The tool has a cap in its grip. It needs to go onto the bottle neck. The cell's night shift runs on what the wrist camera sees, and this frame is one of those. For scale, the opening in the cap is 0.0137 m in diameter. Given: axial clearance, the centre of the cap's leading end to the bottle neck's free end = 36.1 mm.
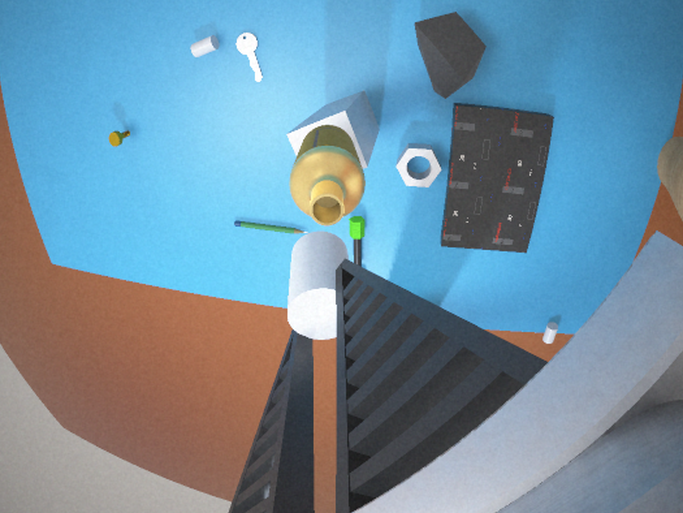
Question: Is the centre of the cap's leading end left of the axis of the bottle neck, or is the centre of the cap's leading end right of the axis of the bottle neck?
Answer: left

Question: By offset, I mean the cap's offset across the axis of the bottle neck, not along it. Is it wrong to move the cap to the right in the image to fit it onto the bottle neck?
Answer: No

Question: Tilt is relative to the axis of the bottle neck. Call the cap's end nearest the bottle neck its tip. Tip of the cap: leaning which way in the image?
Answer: Left

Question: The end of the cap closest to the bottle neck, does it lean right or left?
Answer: It leans left.

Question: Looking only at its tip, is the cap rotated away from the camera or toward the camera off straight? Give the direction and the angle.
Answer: Toward the camera, 5.4°
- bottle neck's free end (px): (326, 210)
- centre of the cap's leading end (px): (319, 255)
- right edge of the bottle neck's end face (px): (344, 210)
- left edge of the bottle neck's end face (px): (309, 209)
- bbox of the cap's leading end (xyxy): [291, 230, 347, 277]
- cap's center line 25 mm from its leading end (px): (322, 314)
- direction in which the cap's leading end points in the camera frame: [-0.03, -0.52, 0.86]
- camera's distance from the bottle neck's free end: 13.8 cm
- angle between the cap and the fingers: 8.0°
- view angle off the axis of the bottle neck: 20.8°
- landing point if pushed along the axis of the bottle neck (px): (322, 210)
